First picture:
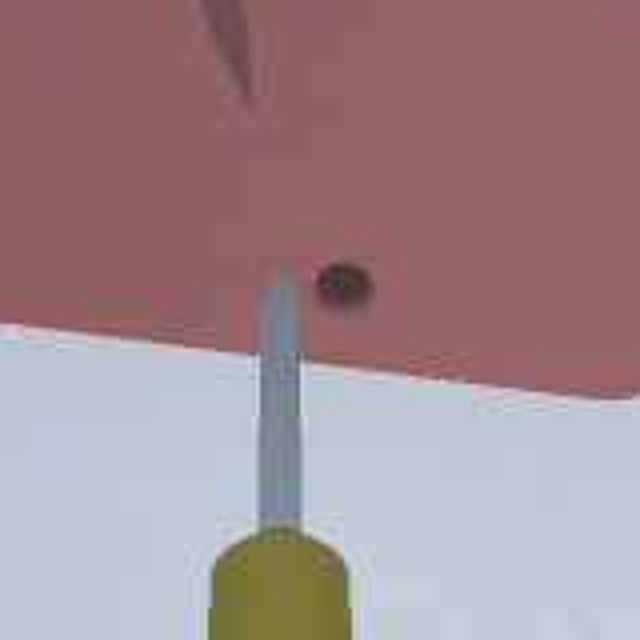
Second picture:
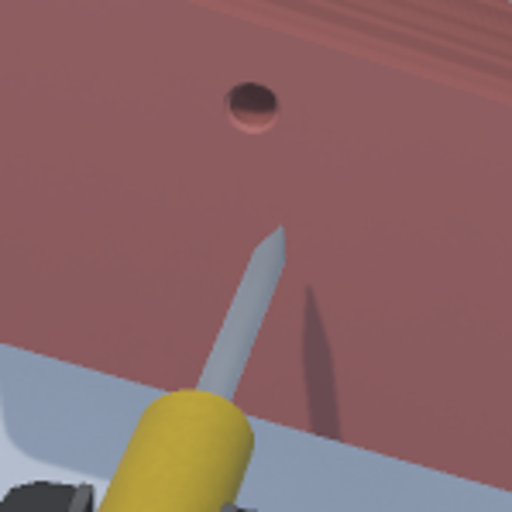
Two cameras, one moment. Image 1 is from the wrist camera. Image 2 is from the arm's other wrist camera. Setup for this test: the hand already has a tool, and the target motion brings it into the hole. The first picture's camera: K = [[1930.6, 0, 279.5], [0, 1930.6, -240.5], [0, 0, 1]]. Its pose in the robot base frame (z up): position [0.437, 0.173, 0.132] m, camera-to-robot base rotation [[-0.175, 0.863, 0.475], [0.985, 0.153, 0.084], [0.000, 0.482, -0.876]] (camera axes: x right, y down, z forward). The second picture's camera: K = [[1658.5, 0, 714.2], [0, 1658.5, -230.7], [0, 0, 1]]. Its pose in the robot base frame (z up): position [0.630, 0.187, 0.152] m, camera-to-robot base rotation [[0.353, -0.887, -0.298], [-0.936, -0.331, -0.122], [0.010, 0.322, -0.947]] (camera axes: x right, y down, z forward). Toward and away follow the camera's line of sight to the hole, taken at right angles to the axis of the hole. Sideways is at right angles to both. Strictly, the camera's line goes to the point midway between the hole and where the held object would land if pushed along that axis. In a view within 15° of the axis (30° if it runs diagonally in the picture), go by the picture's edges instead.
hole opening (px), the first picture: (342, 288)
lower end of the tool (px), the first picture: (280, 272)
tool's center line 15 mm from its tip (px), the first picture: (280, 432)
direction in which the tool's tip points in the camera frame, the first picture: [0.00, -0.48, 0.88]
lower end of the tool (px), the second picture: (281, 227)
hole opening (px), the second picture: (251, 108)
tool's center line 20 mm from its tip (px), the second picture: (219, 378)
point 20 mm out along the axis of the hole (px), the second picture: (187, 238)
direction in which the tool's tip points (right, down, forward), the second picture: [-0.01, -0.32, 0.95]
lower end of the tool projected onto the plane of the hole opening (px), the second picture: (297, 188)
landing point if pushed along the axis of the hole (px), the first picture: (280, 214)

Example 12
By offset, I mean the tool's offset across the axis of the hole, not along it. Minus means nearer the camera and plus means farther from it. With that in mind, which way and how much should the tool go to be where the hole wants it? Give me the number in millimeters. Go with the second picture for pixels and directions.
-6.1 mm

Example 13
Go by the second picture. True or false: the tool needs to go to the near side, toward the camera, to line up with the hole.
True

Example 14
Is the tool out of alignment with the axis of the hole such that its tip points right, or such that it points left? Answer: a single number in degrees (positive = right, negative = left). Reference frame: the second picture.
0
